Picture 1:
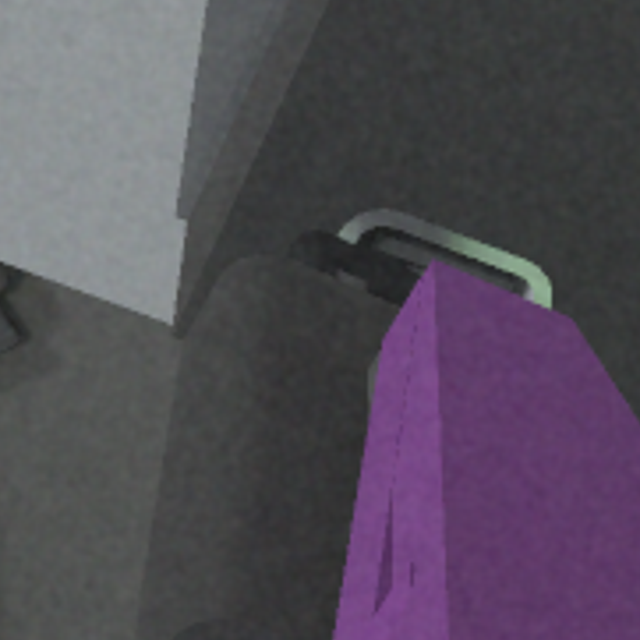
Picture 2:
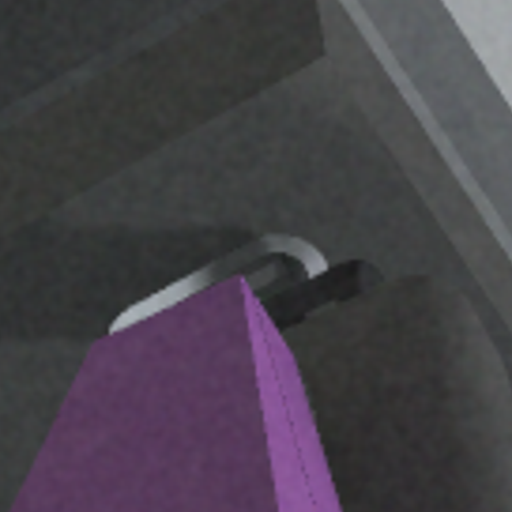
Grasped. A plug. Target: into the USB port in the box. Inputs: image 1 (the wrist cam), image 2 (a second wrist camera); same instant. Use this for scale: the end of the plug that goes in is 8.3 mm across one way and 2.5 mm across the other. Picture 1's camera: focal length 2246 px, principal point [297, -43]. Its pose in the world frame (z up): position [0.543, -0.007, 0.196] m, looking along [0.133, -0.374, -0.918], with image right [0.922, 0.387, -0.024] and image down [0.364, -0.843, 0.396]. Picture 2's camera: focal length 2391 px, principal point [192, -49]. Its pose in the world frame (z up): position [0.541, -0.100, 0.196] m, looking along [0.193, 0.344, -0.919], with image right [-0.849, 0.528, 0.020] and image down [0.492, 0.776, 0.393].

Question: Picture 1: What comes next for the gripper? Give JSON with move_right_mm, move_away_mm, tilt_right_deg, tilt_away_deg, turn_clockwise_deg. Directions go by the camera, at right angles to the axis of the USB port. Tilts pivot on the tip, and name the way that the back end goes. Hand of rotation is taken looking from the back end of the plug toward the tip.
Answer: {"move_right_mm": 2.8, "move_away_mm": 1.6, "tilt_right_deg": 1, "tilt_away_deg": -1, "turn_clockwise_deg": -3}
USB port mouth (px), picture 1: [443, 275]
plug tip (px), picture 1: [378, 279]
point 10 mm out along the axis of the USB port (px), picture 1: [452, 406]
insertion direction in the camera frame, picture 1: [0.02, -0.40, 0.92]
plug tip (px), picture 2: [290, 314]
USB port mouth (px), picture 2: [217, 312]
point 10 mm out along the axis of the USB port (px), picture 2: [225, 452]
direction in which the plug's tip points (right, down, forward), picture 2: [-0.02, -0.36, 0.93]
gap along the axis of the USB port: 2.8 mm
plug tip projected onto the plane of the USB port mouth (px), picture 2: [286, 279]
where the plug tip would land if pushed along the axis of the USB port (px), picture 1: [377, 246]
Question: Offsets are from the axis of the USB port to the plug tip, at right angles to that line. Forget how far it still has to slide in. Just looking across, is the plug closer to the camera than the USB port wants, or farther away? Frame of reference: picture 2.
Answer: closer
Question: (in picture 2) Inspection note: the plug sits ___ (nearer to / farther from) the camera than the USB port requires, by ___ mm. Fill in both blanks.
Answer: Nearer to, 1.3 mm
